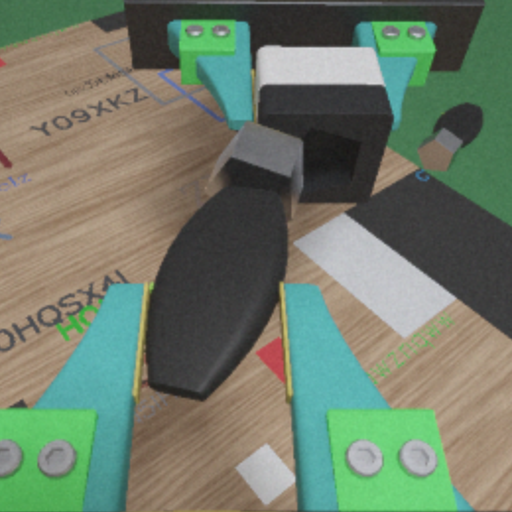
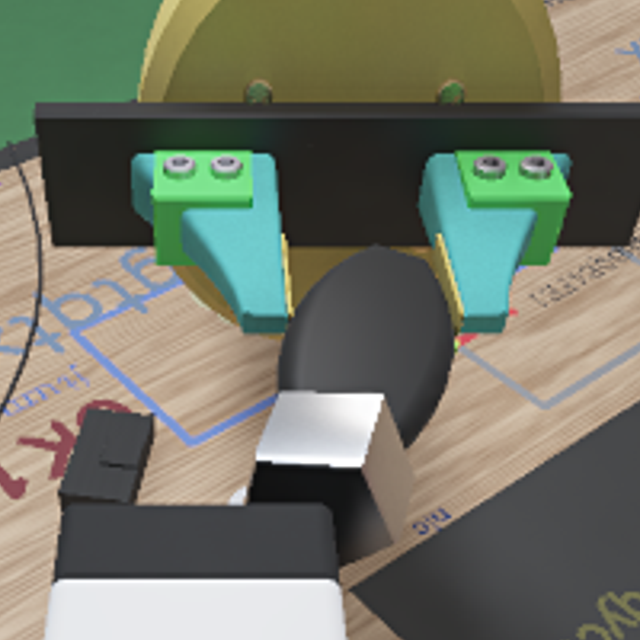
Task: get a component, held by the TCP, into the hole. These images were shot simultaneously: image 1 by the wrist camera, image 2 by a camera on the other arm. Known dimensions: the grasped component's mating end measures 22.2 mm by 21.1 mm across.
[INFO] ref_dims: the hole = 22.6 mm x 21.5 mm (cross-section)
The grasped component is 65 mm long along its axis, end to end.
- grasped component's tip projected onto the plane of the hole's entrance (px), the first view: (264, 141)
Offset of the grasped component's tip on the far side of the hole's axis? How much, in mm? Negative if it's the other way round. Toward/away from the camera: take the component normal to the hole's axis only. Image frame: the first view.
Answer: -10
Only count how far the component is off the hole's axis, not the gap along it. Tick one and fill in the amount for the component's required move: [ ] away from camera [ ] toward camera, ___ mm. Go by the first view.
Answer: Away from camera, 10 mm
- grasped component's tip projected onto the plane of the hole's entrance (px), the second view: (316, 552)
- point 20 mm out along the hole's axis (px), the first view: (328, 218)
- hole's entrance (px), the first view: (319, 162)
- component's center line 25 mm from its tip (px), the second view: (350, 403)
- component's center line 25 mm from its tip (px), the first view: (237, 230)
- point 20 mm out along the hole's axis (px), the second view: (199, 486)
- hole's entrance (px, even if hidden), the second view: (197, 589)
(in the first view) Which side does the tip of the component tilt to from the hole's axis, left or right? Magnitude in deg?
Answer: 16 degrees right
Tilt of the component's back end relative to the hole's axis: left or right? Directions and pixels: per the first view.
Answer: left
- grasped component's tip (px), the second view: (313, 518)
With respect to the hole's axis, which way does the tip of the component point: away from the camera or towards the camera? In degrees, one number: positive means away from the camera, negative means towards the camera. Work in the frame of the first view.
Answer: 3
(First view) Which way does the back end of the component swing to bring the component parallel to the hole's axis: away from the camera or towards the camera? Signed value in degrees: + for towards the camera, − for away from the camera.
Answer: -3
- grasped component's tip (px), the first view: (265, 157)
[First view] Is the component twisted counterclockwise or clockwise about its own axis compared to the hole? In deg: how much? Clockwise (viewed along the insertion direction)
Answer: 8 degrees counterclockwise
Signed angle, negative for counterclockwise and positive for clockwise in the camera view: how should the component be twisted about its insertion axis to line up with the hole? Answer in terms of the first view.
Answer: 8°
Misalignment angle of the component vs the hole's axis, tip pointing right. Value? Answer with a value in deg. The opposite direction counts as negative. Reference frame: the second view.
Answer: -17
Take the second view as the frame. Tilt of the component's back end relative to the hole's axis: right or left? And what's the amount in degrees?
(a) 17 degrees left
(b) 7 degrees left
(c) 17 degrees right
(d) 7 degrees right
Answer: c
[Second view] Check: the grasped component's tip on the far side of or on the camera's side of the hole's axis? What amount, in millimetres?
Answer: 6 mm to the camera's side
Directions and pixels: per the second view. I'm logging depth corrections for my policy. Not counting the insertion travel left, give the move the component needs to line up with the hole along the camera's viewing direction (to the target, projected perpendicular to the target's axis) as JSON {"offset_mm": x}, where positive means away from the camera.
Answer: {"offset_mm": 6}
